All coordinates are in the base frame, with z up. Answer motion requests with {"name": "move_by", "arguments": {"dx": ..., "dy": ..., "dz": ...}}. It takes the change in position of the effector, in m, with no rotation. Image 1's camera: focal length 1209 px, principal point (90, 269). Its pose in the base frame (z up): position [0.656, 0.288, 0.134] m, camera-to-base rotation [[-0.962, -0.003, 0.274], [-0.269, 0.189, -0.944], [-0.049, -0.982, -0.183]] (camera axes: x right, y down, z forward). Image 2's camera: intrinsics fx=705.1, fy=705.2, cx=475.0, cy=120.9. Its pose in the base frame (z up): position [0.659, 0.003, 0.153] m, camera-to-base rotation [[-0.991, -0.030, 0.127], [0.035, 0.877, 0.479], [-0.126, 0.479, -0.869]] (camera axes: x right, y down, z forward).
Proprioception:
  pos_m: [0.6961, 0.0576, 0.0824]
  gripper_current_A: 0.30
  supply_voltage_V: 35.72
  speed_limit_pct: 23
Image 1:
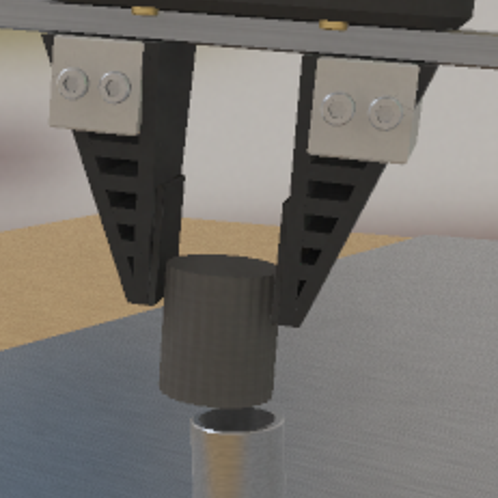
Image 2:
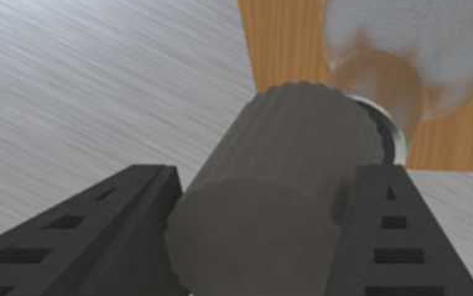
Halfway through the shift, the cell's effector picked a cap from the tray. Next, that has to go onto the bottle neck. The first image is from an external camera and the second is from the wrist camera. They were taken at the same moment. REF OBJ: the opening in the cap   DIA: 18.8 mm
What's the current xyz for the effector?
[0.6961, 0.0576, 0.0824]
